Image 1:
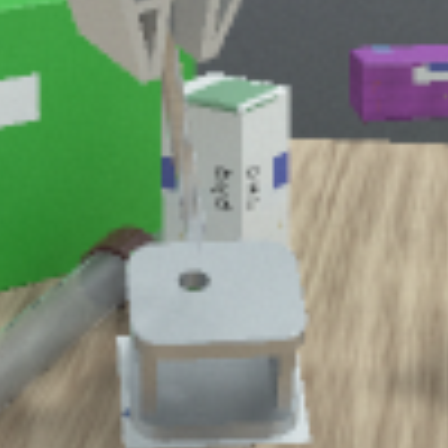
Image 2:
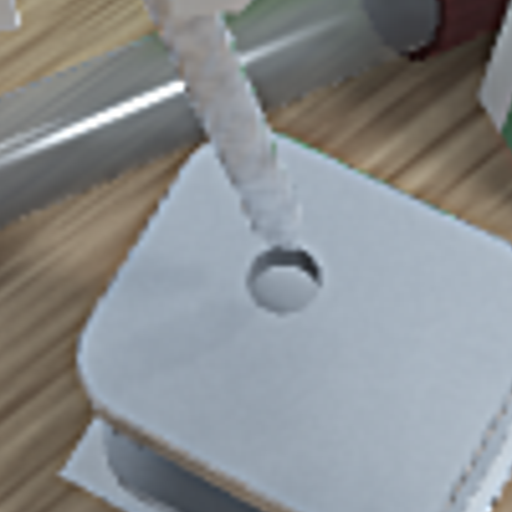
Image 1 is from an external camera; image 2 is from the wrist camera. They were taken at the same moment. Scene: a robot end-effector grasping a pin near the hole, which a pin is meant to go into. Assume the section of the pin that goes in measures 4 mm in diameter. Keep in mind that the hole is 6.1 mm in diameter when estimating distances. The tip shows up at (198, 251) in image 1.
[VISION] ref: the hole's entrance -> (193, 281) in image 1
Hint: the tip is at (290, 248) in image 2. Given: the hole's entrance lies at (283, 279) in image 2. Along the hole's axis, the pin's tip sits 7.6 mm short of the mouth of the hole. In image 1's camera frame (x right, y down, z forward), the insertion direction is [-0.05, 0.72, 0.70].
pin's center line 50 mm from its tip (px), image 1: (166, 51)
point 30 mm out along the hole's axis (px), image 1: (196, 159)
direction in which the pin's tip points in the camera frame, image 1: [0.08, 0.65, 0.76]
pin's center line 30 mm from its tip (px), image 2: (214, 77)
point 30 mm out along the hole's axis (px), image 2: (279, 118)
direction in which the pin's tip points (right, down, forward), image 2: [0.32, 0.28, 0.91]
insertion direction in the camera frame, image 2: [0.16, 0.29, 0.94]
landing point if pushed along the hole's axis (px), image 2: (290, 283)
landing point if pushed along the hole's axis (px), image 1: (197, 280)

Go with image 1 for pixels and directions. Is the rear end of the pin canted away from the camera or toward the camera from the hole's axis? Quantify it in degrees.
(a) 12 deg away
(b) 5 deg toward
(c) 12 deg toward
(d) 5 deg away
b

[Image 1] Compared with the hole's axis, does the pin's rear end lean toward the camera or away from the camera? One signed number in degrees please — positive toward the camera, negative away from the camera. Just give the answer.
5

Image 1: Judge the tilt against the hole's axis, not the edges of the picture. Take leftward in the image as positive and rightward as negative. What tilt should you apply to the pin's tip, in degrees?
7°

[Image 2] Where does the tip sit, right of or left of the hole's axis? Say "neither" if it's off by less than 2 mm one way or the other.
neither

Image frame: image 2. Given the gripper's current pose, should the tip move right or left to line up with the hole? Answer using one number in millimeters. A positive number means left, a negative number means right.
1
